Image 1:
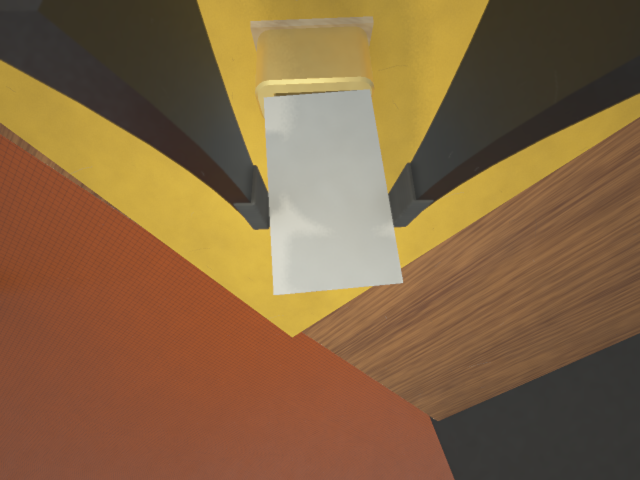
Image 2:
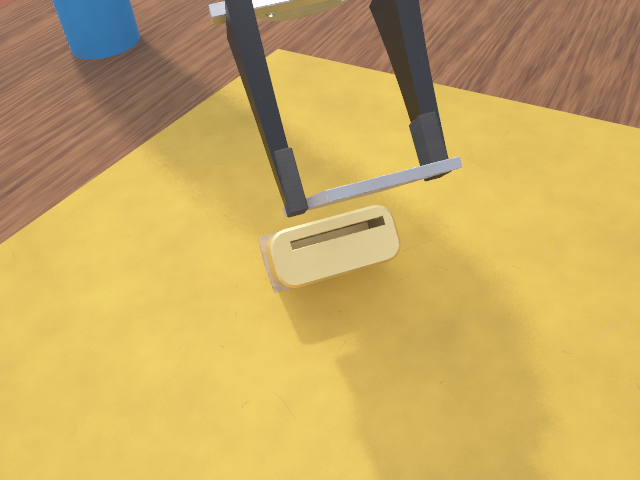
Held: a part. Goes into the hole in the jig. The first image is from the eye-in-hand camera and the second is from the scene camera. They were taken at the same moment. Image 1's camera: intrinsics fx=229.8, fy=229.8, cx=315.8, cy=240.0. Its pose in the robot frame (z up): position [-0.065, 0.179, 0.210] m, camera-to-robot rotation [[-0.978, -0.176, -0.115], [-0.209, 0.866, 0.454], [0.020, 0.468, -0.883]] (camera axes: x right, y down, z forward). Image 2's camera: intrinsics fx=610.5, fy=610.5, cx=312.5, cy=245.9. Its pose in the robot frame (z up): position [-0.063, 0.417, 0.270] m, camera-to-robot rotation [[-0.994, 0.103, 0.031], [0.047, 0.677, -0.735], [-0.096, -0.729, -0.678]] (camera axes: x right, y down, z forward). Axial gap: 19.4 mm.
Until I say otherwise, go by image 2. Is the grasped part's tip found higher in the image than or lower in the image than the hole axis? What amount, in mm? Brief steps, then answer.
Leading end at (332,199), hole at (338,232)
Gap along the axis ≈ 19.4 mm
Pushed straight in, it lands at (326,204)
Its miss has a component of 28.6 px up in the image
Scale that way ≈ 1.81 px/mm
Offset = 28.6 / 1.81 = 15.8 mm
Answer: Higher, 15.8 mm
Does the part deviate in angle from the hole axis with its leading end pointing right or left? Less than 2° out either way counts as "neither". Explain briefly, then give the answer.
Leading end at (332,199)
50 mm back along its center line: (359,190)
If it were straight, that would be at (352,186)
The difference has a component of 7.3 px right
At about 2.24 px/mm, that's 7.3 / 2.24 = 3.3 mm
Its rear end leans asin(3.3 / 50) = 4° that way, so its leading end points left
Answer: Left
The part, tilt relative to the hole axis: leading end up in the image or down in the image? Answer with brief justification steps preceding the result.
Leading end at (332,199)
50 mm back along its center line: (359,190)
If it were straight, that would be at (352,186)
The difference has a component of 4.3 px down in the image
At about 2.27 px/mm, that's 4.3 / 2.27 = 1.9 mm
Its rear end leans asin(1.9 / 50) = 2° that way, so its leading end points up in the image
Answer: Up
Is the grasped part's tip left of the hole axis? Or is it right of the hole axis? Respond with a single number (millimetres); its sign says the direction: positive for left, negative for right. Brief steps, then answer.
Leading end at (332,199), hole at (338,232)
Gap along the axis ≈ 19.4 mm
Pushed straight in, it lands at (326,204)
Its miss has a component of 11.8 px left
Scale that way ≈ 1.79 px/mm
Offset = 11.8 / 1.79 = 6.6 mm
Answer: 6.6
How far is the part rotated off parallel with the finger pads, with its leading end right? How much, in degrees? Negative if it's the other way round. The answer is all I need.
-4
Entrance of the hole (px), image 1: (319,95)
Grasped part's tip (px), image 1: (317,96)
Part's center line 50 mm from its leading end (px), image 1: (327,187)
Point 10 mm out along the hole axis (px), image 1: (320,108)
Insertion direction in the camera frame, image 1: [-0.04, -0.96, 0.27]
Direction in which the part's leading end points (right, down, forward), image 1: [-0.09, -0.97, 0.22]
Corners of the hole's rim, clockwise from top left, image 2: (290,241), (383,216), (385,224), (292,250)
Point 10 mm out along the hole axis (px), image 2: (341,231)
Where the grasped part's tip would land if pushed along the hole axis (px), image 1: (315,67)
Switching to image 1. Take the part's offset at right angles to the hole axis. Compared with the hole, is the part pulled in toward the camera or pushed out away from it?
Pulled in
